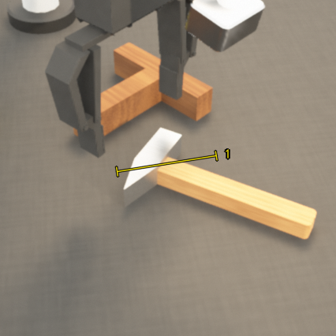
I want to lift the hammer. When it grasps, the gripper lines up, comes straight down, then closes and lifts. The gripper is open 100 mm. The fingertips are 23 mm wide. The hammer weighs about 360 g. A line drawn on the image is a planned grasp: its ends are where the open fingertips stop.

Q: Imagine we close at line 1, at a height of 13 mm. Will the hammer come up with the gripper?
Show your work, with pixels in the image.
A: Open fingertips: (117, 171) and (216, 155)
Way in: clear.
The fingers overlap it by 11 mm from their tips.
Width at the pads: 56 mm
Once gripped, the pads press on it about 30° from head-on.
Weight: about 360 g
Center of mass: (160, 165), 5 mm horizontally from the middle of where it's gripped
The pads can hold that.
Answer: Yes.
